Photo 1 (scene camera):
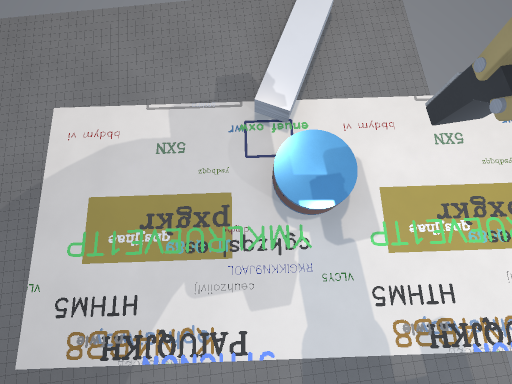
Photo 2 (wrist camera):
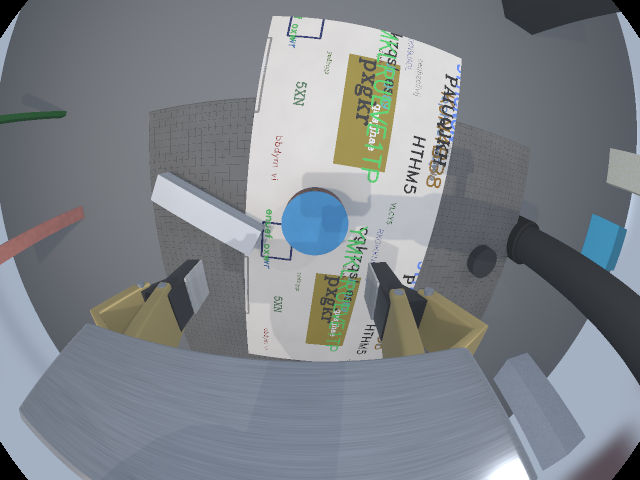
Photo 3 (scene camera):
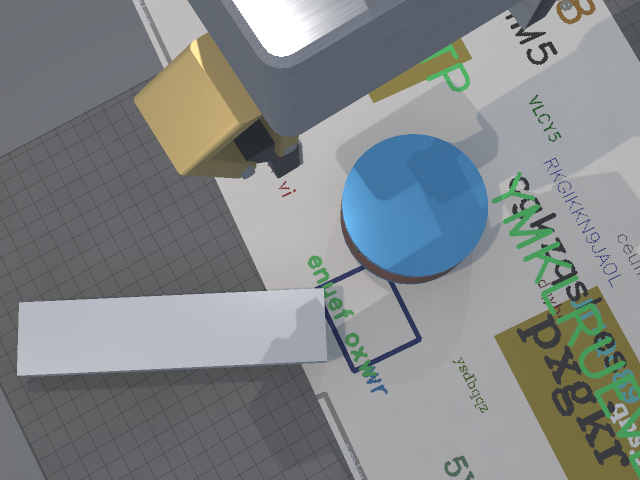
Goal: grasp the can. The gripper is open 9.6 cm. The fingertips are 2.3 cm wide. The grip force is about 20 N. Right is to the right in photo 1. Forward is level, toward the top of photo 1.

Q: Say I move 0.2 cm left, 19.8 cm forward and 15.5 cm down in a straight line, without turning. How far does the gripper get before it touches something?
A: All the way
